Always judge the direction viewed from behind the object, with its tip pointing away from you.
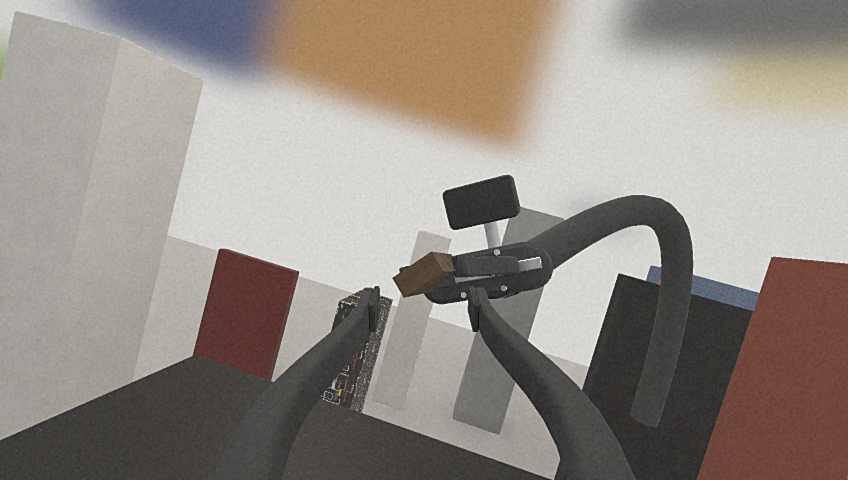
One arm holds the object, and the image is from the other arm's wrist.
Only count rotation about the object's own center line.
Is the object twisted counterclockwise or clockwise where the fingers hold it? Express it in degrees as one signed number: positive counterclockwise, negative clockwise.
-22
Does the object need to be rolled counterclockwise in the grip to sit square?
Yes
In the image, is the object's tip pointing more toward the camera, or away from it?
Toward
